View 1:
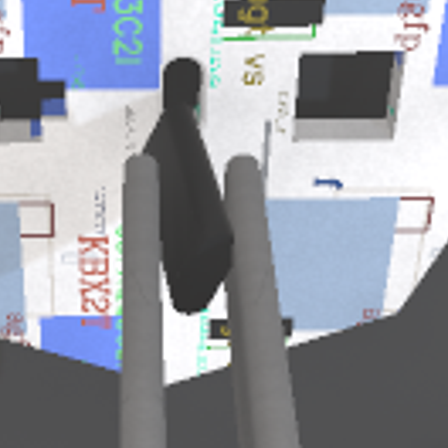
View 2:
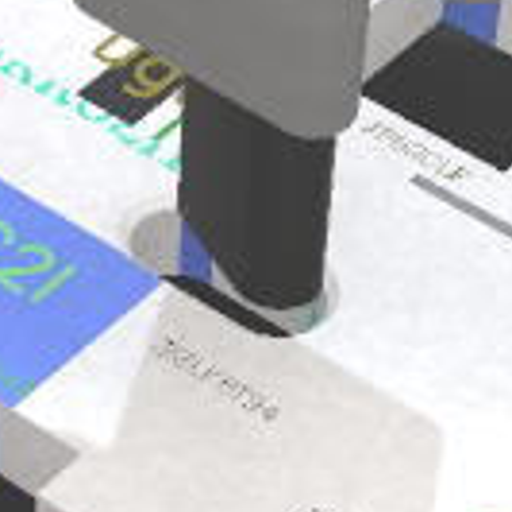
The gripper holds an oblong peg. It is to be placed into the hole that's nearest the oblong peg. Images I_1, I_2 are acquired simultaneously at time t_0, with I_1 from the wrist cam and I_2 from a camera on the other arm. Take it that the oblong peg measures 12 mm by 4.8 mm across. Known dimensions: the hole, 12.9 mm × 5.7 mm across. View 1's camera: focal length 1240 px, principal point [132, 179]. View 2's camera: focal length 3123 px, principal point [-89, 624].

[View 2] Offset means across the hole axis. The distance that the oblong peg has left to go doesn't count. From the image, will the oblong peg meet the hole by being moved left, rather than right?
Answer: Yes
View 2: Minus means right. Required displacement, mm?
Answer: 1 mm
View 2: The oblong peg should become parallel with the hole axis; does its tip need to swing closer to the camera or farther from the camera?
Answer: farther
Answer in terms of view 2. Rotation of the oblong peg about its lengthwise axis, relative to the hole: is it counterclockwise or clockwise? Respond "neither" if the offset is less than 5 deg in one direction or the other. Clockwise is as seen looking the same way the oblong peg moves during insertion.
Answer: clockwise
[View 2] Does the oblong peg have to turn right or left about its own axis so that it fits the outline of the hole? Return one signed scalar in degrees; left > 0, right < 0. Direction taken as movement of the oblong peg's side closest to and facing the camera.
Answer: -26
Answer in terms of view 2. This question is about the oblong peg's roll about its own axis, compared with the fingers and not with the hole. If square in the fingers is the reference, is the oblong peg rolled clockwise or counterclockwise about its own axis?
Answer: clockwise
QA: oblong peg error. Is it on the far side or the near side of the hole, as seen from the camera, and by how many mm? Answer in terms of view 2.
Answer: Near side, 4 mm
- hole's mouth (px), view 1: [182, 99]
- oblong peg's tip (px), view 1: [166, 139]
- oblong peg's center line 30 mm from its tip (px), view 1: [201, 262]
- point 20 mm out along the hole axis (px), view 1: [191, 180]
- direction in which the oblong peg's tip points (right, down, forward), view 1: [-0.12, -0.52, 0.85]
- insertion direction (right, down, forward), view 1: [-0.02, -0.57, 0.82]
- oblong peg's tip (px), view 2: [248, 243]
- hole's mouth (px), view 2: [227, 262]
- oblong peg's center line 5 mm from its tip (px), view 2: [254, 167]
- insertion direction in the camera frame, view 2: [0.04, 0.64, 0.77]
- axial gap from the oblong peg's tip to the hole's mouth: 5 mm
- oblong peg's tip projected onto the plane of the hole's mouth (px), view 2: [244, 313]
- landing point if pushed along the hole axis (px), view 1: [164, 119]
